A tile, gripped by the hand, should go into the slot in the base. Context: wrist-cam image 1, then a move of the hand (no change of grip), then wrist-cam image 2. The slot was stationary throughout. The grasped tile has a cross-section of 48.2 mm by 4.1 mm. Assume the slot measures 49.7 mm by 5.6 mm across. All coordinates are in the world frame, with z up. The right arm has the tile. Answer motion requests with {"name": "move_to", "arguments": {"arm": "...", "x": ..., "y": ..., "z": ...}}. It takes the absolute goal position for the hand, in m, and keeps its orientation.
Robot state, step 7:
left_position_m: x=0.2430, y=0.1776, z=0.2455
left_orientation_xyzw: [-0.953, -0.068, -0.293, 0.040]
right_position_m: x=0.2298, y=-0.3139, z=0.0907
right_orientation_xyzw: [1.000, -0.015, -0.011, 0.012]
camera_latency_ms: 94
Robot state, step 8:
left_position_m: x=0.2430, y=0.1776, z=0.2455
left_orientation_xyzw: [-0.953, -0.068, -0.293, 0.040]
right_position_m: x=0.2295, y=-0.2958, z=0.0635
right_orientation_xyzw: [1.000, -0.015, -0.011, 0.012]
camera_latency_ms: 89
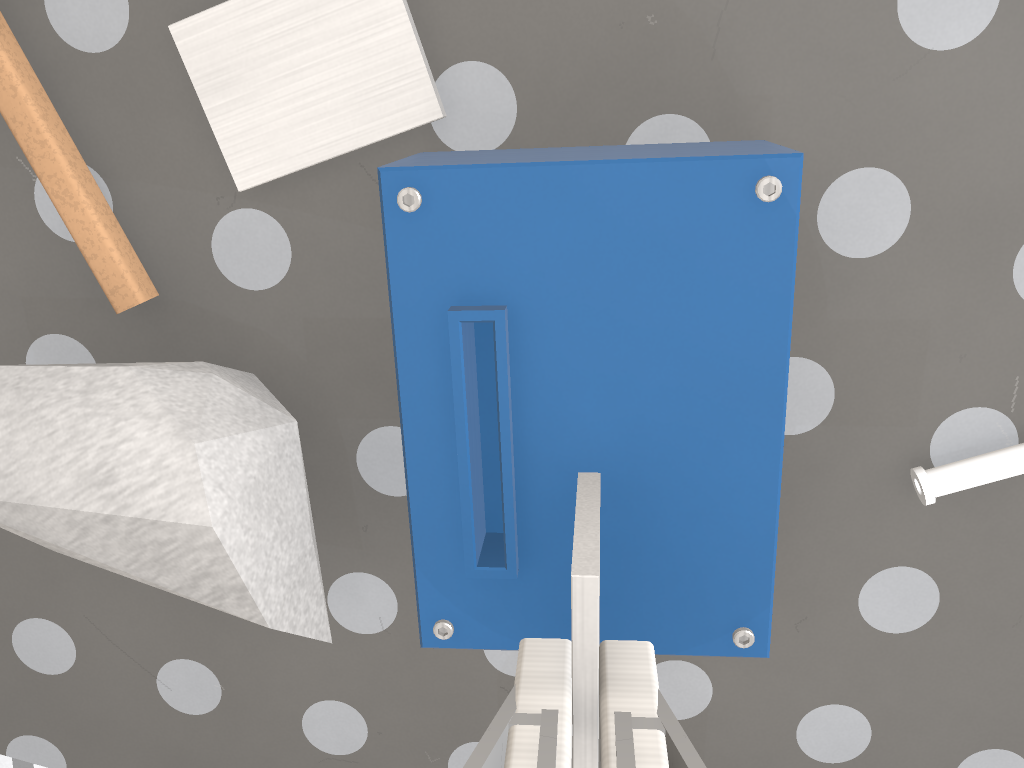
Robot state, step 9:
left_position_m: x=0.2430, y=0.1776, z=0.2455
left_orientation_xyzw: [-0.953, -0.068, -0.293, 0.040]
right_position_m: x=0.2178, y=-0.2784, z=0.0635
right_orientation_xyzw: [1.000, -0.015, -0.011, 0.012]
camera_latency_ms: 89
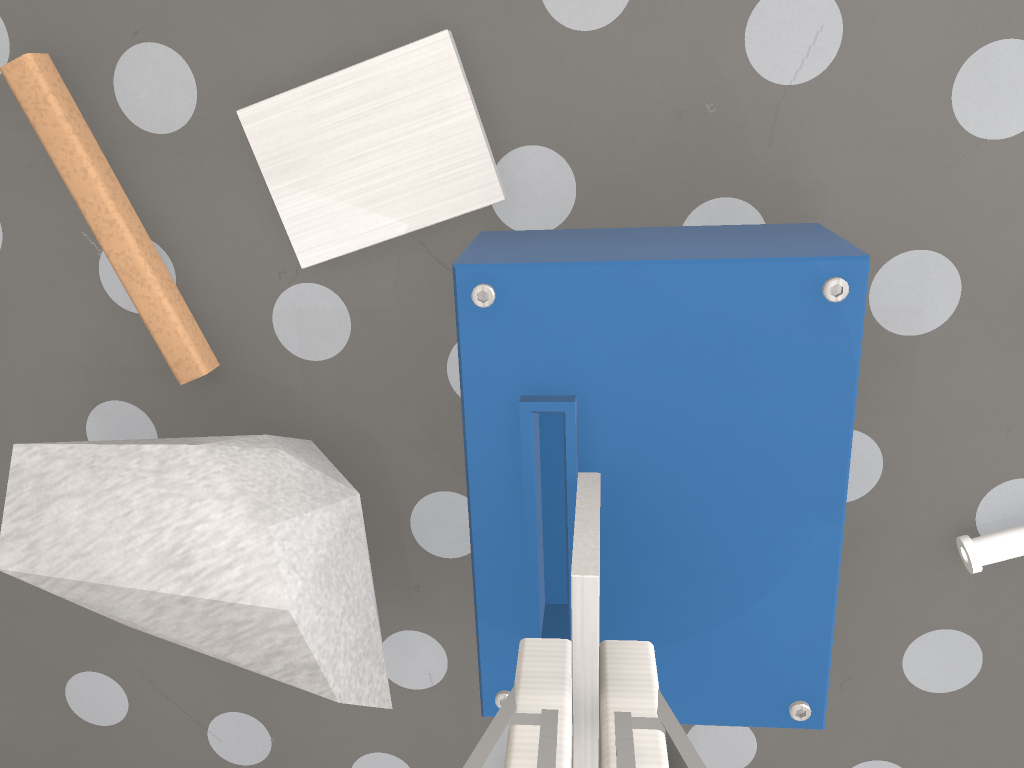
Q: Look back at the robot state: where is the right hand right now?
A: x=0.2178, y=-0.2784, z=0.0635

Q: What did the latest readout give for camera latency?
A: 89 ms

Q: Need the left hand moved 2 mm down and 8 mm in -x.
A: {"name": "move_to", "arguments": {"arm": "left", "x": 0.2350, "y": 0.1776, "z": 0.2435}}

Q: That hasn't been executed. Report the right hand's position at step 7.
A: x=0.2298, y=-0.3139, z=0.0907
